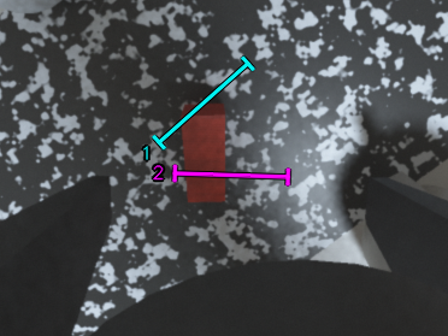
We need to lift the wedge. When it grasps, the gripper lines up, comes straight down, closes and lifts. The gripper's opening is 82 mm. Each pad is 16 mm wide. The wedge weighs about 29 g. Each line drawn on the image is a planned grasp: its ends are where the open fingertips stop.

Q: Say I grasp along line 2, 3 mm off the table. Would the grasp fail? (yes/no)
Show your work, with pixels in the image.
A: Open fingertips: (174, 173) and (288, 176)
Way in: clear.
The fingers overlap it by 11 mm from their tips.
Width at the pads: 34 mm
Once gripped, the pads press on it head-on.
Weight: about 29 g
Center of mass: (204, 145), 25 mm horizontally from the middle of where it's gripped
The pads can hold that.
Answer: no
